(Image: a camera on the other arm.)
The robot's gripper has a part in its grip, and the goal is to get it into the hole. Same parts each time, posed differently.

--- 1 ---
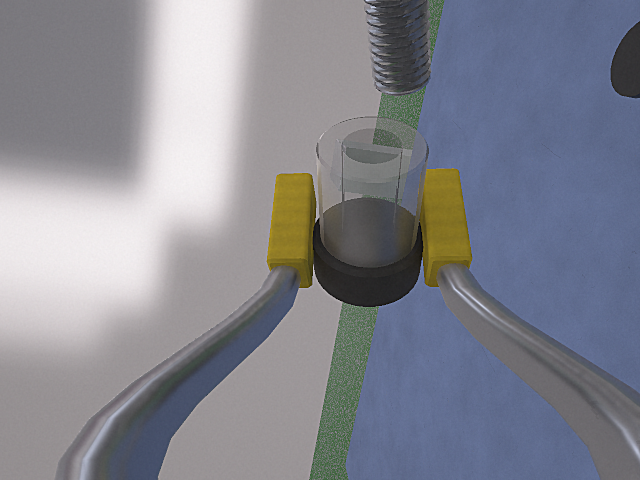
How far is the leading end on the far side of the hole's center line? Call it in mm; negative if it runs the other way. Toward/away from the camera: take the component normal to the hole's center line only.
1.3
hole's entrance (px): (372, 145)
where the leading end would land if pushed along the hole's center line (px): (396, 141)
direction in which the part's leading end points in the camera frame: [0.19, 0.66, 0.73]

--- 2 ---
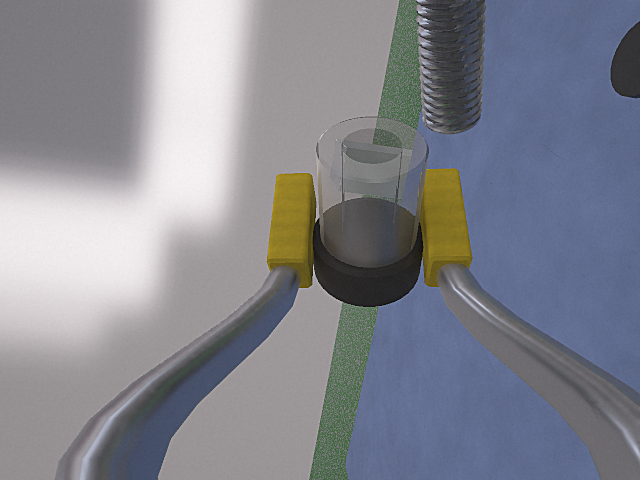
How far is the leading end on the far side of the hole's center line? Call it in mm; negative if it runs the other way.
-0.2
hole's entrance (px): (372, 145)
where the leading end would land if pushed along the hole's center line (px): (445, 151)
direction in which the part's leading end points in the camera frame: [0.20, 0.65, 0.73]

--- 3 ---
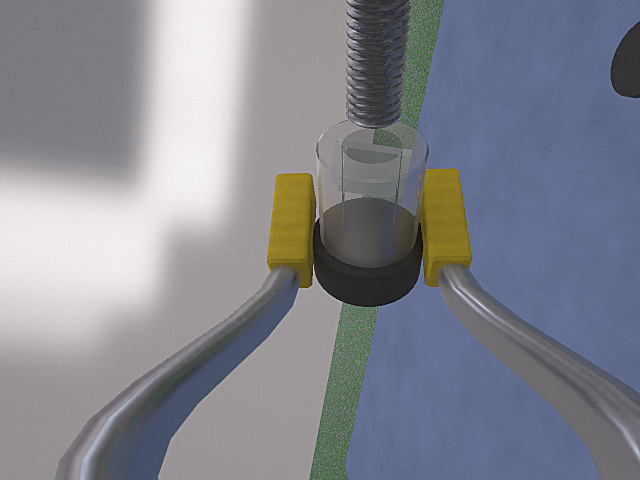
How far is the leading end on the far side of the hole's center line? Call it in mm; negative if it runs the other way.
0.0
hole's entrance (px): (372, 145)
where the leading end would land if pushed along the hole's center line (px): (372, 145)
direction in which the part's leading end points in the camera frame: [0.04, 0.70, 0.71]

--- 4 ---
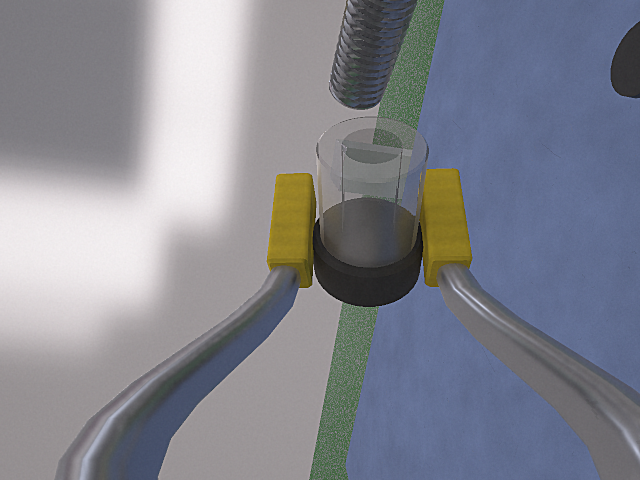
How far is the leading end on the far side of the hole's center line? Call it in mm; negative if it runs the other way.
1.1
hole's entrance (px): (372, 145)
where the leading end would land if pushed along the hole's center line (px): (355, 140)
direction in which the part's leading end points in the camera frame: [-0.14, 0.45, 0.88]
